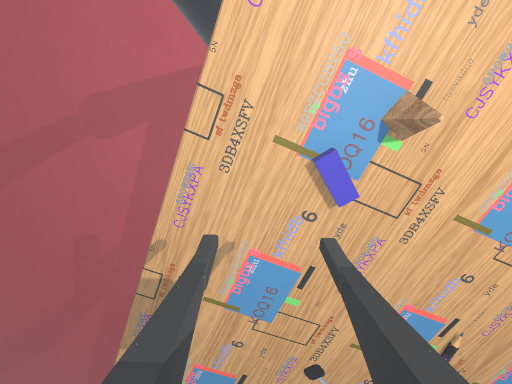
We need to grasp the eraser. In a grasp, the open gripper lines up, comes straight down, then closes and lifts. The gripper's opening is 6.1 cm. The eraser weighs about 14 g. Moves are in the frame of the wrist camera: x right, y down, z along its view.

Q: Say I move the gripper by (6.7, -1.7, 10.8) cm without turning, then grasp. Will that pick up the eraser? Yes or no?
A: No

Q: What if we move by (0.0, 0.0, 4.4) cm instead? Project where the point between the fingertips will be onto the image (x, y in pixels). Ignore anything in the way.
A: (265, 229)

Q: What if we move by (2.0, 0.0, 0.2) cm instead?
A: (301, 241)

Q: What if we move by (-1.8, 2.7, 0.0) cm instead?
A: (239, 286)

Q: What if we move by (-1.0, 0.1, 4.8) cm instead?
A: (253, 229)

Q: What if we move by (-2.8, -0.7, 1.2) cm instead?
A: (225, 227)

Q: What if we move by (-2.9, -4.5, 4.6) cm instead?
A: (230, 173)

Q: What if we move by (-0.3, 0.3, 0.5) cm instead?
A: (264, 244)

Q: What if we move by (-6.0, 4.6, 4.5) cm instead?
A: (191, 286)
